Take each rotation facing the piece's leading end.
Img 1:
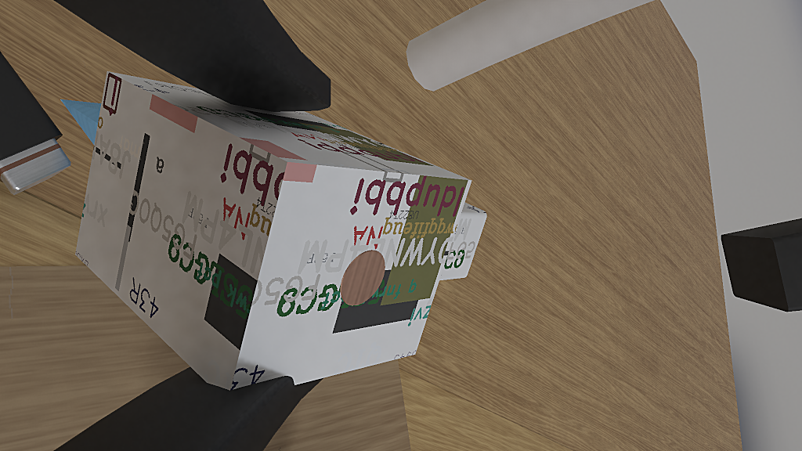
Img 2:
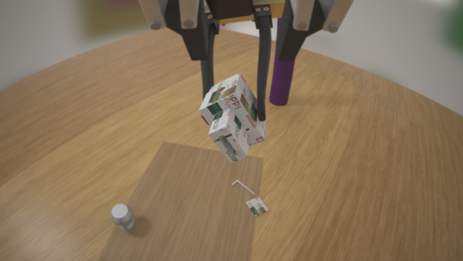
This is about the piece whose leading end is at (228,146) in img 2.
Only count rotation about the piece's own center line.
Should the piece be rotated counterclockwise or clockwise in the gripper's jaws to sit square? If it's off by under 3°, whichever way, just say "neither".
clockwise
